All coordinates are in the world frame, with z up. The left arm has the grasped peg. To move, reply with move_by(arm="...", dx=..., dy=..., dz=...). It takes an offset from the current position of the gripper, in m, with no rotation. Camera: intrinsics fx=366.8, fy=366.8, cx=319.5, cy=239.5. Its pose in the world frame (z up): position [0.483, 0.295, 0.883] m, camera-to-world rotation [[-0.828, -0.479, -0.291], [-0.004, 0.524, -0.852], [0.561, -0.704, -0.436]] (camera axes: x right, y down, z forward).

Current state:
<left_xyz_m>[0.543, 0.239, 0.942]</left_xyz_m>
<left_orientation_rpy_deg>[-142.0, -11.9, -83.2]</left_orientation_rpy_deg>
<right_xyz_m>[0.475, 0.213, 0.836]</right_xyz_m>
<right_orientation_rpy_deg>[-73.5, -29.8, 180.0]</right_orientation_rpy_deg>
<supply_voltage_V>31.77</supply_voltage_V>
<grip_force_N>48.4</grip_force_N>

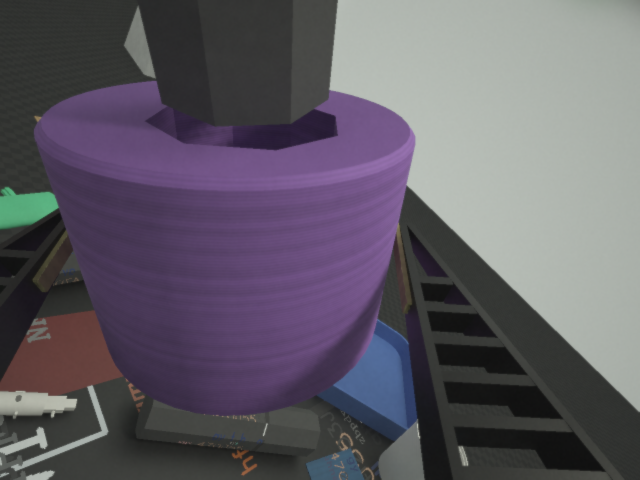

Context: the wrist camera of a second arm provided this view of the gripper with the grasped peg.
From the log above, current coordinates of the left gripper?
[0.543, 0.239, 0.942]
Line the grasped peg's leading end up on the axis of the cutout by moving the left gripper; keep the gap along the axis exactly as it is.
move_by(arm="left", dx=-0.001, dy=0.003, dz=0.000)
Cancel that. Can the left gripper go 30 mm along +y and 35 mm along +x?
move_by(arm="left", dx=0.035, dy=0.030, dz=0.000)
